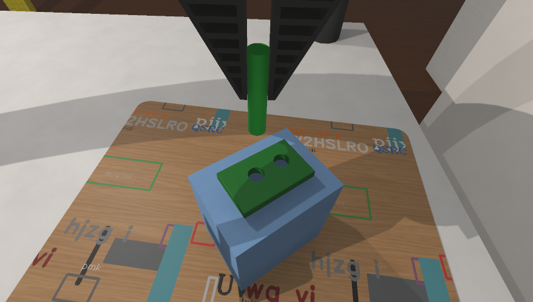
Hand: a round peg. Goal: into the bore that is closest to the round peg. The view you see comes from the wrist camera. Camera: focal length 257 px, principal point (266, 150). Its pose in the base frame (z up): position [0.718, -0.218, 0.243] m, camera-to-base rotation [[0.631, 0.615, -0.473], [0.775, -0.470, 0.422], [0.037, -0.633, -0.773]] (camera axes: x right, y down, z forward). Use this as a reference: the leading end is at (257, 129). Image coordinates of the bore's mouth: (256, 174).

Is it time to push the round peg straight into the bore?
Yes. It's lined up and straight, so guide it straight in.
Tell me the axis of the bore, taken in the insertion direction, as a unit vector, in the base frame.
[0.00, 0.00, -1.00]
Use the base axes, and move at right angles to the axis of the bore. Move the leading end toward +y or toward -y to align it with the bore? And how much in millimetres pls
-y, 0.3 mm
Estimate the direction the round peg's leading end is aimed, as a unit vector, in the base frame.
[0.00, 0.00, -1.00]
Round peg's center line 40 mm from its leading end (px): (258, 61)
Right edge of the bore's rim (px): (264, 174)
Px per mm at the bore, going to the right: 1.5
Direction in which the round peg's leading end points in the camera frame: [-0.04, 0.63, 0.77]
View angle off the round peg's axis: 44°
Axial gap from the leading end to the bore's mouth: 42.1 mm
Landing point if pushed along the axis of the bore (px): (256, 173)
